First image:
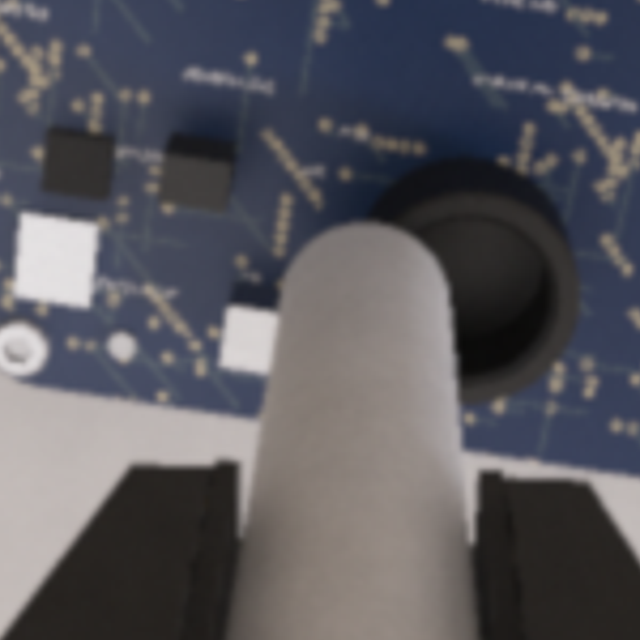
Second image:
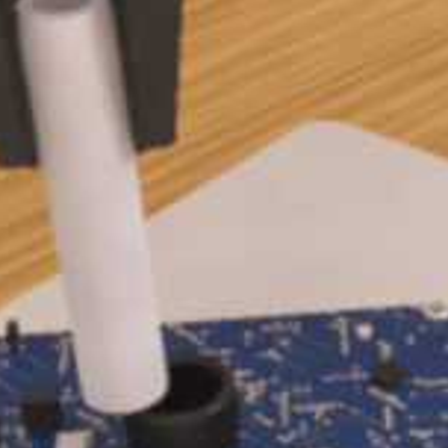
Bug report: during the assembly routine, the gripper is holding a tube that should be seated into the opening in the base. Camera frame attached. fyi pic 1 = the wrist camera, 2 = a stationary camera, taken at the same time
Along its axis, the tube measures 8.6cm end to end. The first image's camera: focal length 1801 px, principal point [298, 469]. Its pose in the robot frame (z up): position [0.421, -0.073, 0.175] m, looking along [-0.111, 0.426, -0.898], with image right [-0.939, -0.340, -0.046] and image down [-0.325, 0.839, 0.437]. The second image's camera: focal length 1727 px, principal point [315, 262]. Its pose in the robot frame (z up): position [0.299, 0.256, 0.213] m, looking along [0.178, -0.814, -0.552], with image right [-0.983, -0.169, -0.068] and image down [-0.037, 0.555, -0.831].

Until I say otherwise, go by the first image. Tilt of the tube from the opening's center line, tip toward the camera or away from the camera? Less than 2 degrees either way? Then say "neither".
neither
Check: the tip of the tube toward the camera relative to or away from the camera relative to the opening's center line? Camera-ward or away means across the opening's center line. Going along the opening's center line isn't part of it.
Toward
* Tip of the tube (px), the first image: [364, 304]
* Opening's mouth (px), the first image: [467, 302]
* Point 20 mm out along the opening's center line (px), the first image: [475, 378]
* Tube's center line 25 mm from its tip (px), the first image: [361, 396]
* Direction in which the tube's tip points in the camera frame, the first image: [0.04, -0.42, 0.91]
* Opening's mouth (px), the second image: [177, 385]
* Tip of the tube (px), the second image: [124, 387]
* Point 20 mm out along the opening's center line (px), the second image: [166, 305]
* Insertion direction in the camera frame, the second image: [0.07, 0.83, 0.55]
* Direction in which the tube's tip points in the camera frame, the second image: [0.07, 0.84, 0.54]
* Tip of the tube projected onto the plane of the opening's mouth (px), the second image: [125, 392]
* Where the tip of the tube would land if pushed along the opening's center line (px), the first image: [364, 299]
